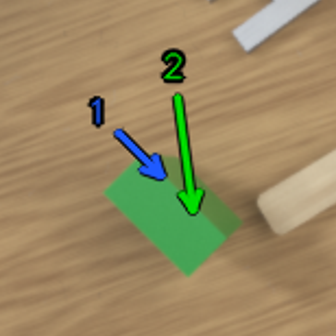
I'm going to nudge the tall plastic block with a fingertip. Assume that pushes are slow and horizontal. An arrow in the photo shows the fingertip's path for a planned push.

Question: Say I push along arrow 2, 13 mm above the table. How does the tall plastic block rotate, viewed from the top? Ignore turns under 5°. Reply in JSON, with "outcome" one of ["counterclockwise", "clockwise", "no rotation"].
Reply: {"outcome": "counterclockwise"}
